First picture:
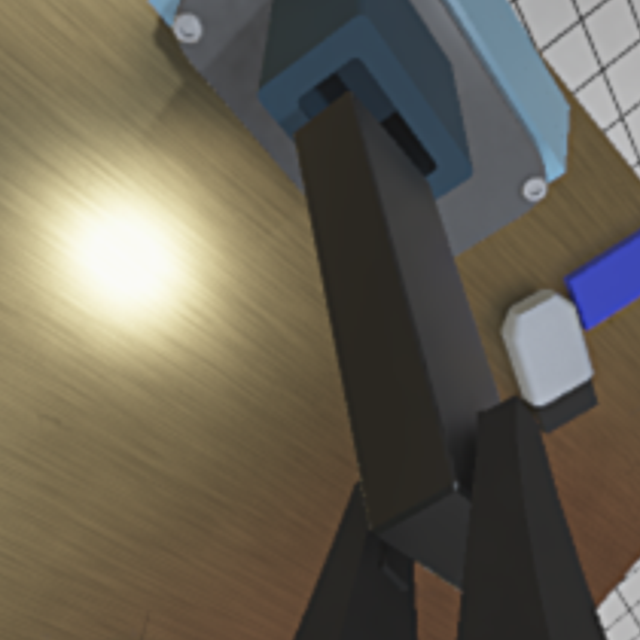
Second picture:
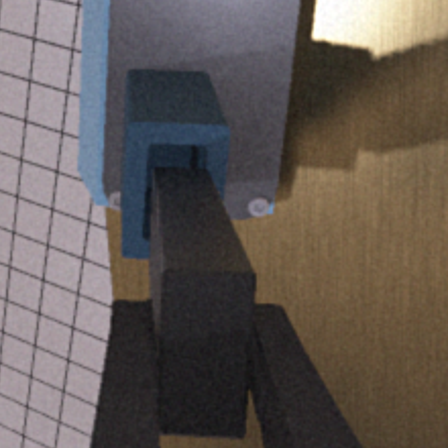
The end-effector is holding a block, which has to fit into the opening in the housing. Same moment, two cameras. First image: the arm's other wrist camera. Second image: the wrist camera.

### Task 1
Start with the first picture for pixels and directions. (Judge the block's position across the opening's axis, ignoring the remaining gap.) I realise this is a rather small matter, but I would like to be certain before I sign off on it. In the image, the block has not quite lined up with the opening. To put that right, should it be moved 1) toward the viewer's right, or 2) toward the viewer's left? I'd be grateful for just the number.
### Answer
1

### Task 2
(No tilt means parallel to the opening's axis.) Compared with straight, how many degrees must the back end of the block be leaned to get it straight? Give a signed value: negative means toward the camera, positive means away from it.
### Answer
-7.8°

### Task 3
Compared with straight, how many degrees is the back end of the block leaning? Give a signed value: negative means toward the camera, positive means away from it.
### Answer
+7.8°

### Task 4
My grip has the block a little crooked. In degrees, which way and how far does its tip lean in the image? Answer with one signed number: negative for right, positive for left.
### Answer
7.7°

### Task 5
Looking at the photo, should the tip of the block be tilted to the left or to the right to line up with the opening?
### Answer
To the right.
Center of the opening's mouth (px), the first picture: (369, 135)
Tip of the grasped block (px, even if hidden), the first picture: (363, 158)
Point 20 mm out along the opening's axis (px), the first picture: (371, 186)
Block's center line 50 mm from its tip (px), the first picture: (414, 351)
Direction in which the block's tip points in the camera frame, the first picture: [-0.21, -0.78, 0.59]
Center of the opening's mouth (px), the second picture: (174, 194)
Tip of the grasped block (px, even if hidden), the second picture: (178, 218)
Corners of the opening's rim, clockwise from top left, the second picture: (148, 143), (207, 145), (198, 243), (141, 240)
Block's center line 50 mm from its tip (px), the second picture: (190, 280)
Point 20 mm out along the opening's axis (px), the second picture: (179, 227)
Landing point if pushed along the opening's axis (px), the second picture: (175, 199)
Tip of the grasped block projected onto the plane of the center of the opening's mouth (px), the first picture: (362, 130)

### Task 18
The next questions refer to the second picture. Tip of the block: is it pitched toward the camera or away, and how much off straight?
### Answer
Away, 10.9°

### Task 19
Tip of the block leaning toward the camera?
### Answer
No
